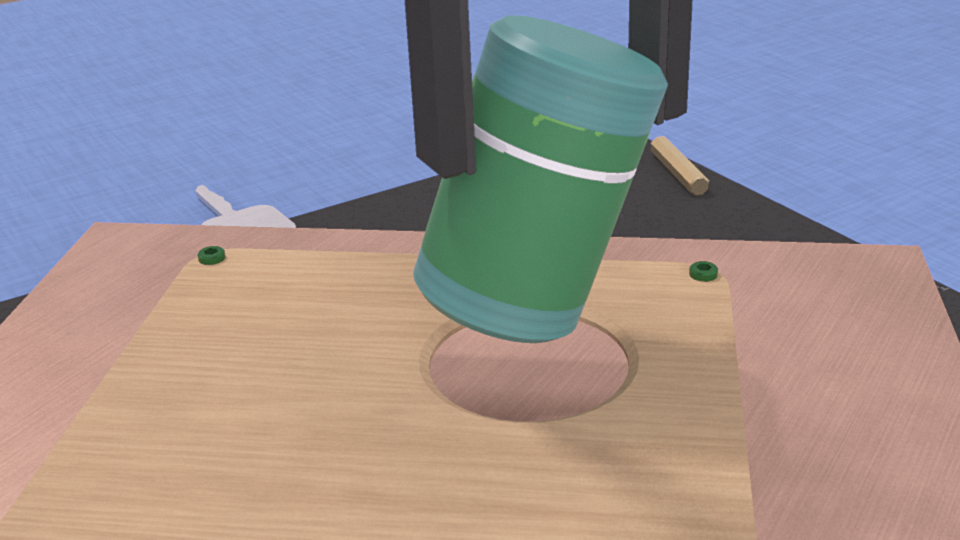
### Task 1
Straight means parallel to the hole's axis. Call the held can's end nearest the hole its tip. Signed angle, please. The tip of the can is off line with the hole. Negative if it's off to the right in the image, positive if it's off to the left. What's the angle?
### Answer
19°

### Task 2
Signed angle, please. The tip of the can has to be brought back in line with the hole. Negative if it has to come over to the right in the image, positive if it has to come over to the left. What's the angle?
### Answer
-19°

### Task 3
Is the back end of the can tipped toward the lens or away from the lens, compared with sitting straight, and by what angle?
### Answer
Away from the lens, 7°

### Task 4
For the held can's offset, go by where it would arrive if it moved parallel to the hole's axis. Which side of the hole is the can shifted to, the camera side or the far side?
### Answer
The far side, 2.0 mm.

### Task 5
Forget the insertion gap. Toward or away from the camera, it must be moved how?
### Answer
Toward the camera

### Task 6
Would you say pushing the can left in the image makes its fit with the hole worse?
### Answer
Yes
